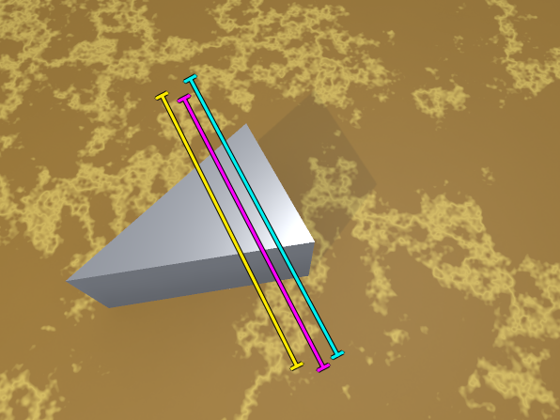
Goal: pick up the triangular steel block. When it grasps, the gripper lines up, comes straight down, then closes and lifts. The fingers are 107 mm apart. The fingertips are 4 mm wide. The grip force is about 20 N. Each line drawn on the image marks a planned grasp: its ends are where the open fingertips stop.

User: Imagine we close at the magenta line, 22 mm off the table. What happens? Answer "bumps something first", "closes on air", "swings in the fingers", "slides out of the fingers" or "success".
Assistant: success
